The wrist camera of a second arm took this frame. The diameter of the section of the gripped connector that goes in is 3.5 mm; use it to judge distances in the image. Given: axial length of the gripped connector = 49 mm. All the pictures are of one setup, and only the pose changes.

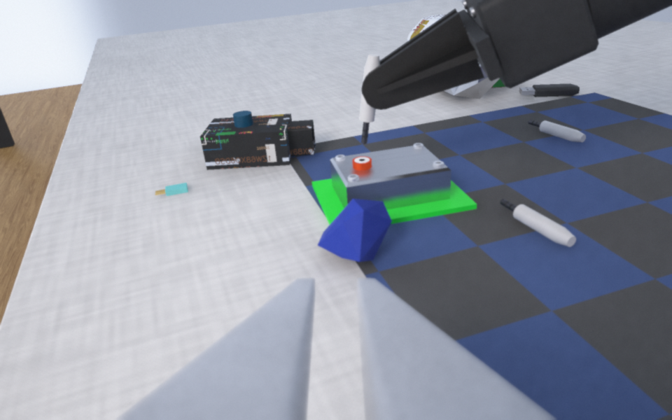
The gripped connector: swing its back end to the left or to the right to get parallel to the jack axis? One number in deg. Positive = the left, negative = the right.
8

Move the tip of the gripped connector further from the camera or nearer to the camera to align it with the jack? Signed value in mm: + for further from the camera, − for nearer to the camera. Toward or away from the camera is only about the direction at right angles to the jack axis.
0

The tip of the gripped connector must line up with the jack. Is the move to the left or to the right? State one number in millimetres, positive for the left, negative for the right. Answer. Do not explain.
2

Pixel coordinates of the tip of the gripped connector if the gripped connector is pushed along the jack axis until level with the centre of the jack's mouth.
[364, 160]

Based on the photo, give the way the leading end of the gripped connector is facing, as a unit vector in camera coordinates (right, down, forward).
[-0.08, 0.87, 0.48]

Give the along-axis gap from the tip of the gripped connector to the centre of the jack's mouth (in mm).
10 mm

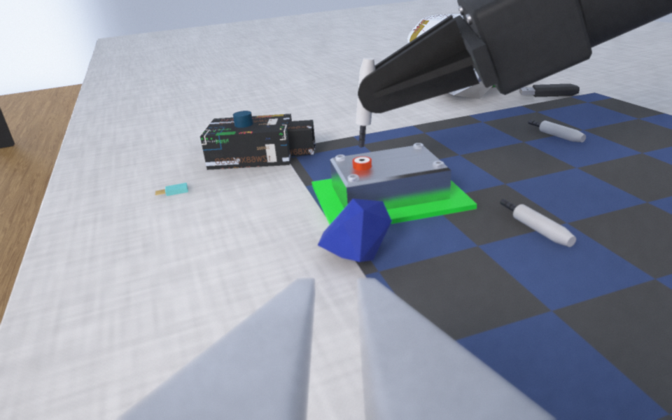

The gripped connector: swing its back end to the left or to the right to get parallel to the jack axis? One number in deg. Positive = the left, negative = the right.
7

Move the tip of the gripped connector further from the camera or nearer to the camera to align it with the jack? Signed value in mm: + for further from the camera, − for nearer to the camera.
0

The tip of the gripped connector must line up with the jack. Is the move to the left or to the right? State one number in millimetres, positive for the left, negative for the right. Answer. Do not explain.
0

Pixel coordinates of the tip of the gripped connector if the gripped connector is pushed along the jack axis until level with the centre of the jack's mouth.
[362, 160]

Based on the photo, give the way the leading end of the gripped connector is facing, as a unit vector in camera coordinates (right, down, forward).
[-0.05, 0.88, 0.47]

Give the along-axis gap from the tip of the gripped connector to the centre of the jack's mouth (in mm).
8 mm

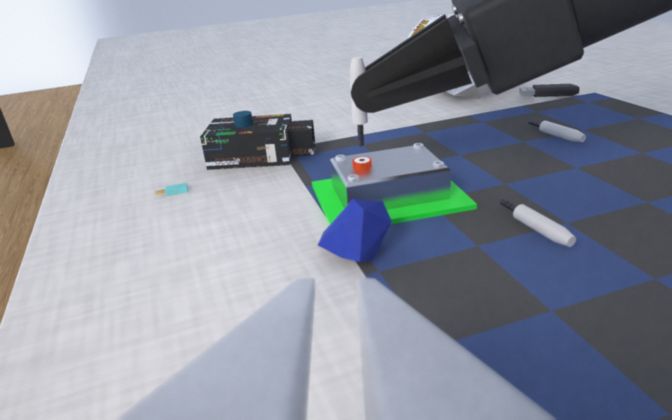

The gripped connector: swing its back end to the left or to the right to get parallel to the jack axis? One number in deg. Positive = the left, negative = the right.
0

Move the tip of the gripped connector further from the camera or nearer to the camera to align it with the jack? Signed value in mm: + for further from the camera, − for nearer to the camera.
0

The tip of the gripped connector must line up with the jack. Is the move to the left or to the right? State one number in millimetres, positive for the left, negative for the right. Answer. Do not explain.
0

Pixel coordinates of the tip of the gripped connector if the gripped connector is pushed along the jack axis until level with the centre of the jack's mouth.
[362, 160]

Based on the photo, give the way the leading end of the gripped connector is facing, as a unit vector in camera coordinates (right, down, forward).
[0.07, 0.88, 0.47]

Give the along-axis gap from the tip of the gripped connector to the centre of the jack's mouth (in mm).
9 mm

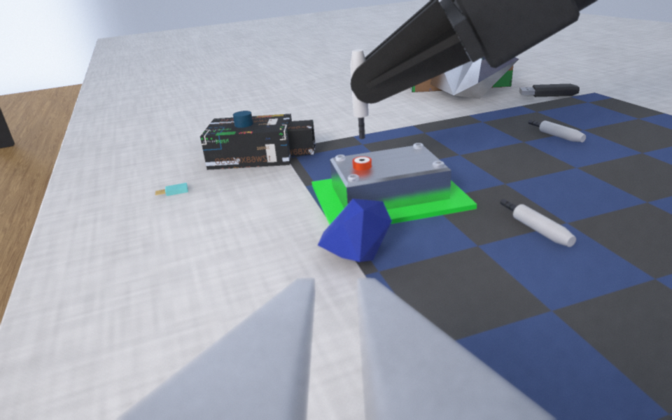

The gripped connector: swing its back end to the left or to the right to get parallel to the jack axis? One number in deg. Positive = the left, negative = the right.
0

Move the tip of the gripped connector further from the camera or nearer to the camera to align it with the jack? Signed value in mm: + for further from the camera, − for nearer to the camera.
-3

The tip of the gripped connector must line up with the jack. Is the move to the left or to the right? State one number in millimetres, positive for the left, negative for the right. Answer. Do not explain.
1

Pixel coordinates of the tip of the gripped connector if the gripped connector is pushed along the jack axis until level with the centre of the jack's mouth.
[363, 158]

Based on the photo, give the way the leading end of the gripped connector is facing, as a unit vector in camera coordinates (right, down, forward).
[0.08, 0.87, 0.48]

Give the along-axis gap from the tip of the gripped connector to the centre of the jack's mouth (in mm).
12 mm

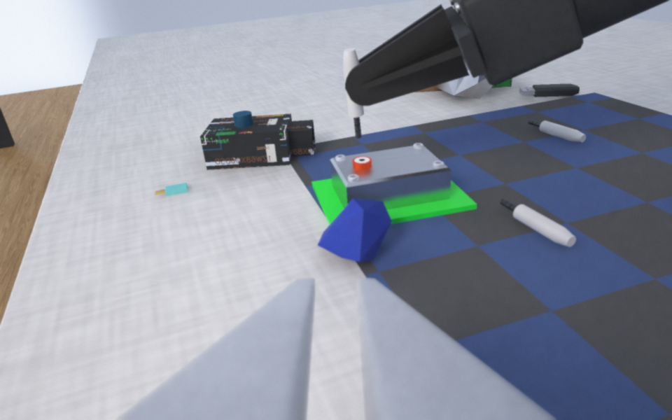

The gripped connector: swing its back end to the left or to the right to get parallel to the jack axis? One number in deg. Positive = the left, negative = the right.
-3

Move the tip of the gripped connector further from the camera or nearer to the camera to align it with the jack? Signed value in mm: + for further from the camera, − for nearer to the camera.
1

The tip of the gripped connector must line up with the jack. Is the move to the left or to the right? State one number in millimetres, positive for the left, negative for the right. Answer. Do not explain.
-1

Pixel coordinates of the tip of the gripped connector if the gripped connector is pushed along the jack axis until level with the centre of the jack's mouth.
[359, 160]

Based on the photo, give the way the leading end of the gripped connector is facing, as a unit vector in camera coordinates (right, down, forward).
[0.12, 0.83, 0.54]

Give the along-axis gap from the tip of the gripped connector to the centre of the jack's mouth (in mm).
14 mm

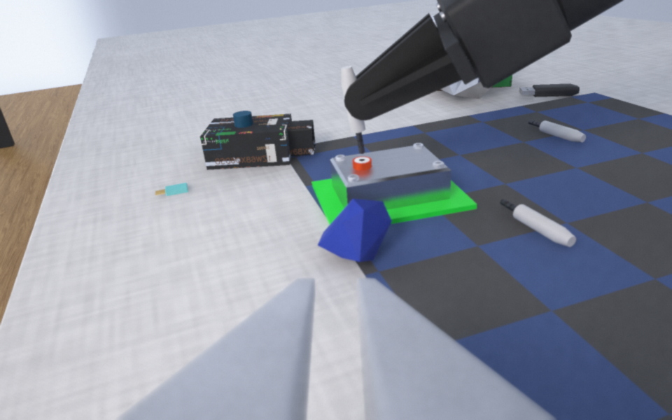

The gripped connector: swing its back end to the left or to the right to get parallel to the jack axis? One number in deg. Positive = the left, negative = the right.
-7

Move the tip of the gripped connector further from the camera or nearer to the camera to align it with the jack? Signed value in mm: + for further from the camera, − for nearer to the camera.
2

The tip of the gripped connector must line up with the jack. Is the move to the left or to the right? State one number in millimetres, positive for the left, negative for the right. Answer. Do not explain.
0

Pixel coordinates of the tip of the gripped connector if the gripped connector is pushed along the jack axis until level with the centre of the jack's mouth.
[362, 161]

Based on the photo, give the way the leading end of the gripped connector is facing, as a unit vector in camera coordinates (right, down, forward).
[0.19, 0.87, 0.46]

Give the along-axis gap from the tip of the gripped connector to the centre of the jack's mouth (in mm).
5 mm

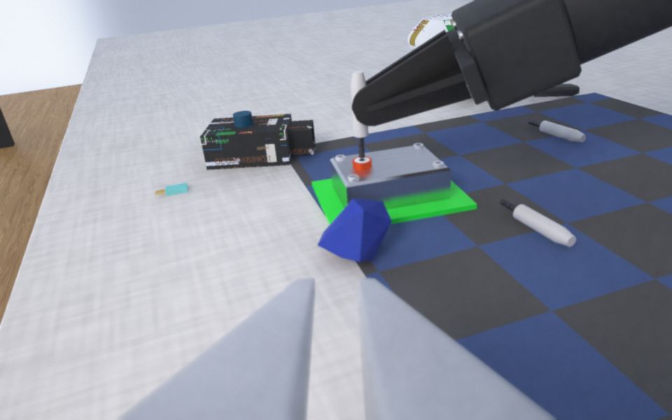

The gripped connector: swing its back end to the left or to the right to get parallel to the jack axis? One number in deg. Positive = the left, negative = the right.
0

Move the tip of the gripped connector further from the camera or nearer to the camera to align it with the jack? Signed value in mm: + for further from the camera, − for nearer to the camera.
0

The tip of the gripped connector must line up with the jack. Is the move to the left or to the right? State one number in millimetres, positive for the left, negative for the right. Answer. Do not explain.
0

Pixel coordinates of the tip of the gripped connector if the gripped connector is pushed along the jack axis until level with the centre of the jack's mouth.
[362, 160]

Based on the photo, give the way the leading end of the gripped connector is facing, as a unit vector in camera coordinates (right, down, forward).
[0.07, 0.88, 0.47]

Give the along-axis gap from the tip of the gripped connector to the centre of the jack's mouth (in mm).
1 mm

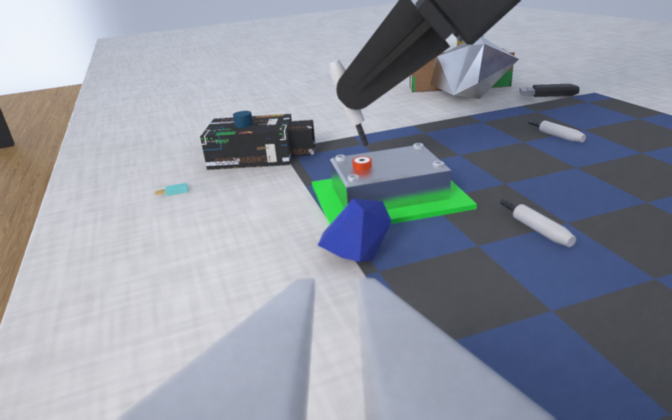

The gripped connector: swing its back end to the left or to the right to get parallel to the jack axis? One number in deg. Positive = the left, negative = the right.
-18

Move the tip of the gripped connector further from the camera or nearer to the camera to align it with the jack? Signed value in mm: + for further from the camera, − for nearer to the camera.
2

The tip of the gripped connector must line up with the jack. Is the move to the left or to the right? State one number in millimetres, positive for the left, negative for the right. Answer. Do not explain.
3

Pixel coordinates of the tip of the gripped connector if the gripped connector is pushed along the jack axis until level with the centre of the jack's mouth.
[366, 161]

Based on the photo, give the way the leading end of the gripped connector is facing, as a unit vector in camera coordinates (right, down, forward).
[0.37, 0.87, 0.33]

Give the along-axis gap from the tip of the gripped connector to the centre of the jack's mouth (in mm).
10 mm
